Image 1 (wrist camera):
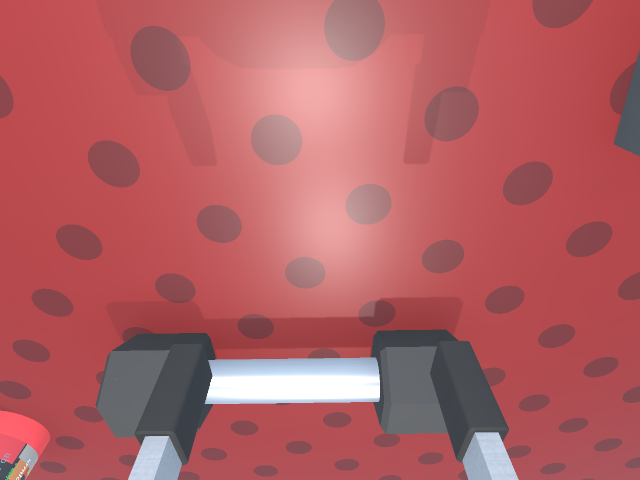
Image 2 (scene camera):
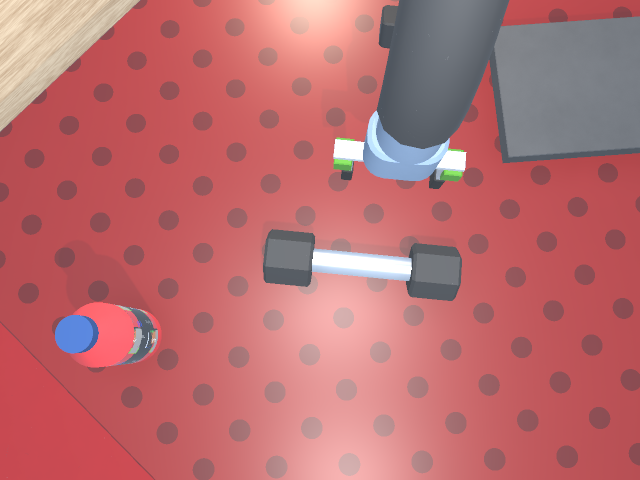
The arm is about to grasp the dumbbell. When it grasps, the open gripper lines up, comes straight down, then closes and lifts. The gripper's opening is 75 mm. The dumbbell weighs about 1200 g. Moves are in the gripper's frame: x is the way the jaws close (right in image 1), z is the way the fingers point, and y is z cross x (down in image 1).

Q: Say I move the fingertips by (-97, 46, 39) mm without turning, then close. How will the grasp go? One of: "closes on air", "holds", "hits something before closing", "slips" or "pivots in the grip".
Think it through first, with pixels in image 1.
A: Open fingertips: (51, 356) and (202, 355)
Their height above the table: 35 mm
Way in: clear.
Between the pads: nothing. They close 9 mm to the side of it.
Answer: closes on air
